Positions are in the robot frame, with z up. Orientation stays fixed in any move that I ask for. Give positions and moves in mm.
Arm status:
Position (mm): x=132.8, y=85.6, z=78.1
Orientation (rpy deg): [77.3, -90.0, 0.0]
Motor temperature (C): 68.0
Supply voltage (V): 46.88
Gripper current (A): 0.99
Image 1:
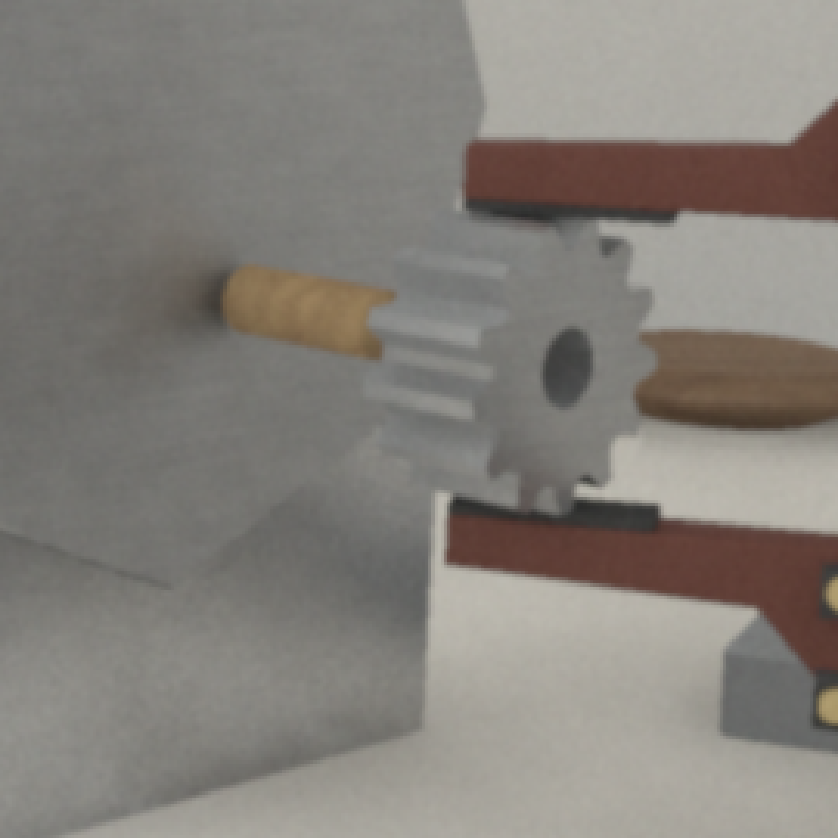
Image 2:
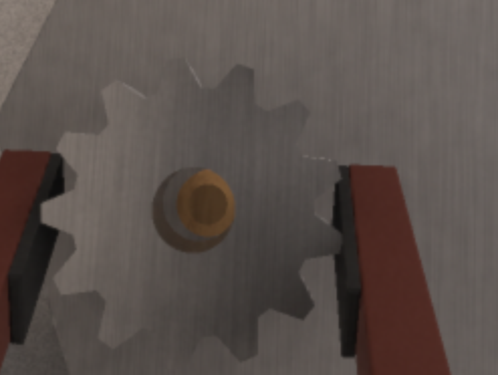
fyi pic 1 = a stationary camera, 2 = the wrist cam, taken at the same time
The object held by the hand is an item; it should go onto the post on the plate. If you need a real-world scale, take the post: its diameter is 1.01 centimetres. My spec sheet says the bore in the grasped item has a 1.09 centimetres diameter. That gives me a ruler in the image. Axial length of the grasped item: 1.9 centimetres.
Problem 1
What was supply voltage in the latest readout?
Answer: 46.88 V

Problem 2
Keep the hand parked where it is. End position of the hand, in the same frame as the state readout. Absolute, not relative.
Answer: x=132.8, y=85.6, z=78.1
